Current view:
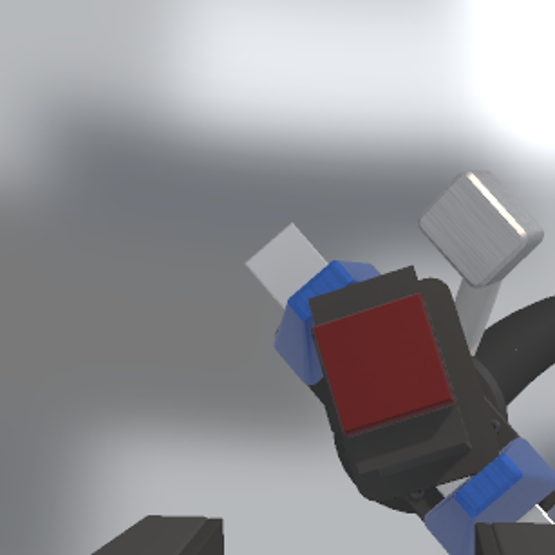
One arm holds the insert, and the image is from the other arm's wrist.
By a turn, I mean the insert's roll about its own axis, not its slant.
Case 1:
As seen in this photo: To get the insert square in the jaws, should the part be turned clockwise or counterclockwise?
counterclockwise
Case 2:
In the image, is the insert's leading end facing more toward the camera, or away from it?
toward
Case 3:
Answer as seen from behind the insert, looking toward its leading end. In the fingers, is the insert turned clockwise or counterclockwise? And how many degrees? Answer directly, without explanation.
24° counterclockwise
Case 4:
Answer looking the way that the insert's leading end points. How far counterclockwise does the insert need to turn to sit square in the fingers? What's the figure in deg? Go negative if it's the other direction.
-24
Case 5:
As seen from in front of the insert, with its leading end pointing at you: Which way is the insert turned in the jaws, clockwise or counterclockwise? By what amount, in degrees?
24° clockwise
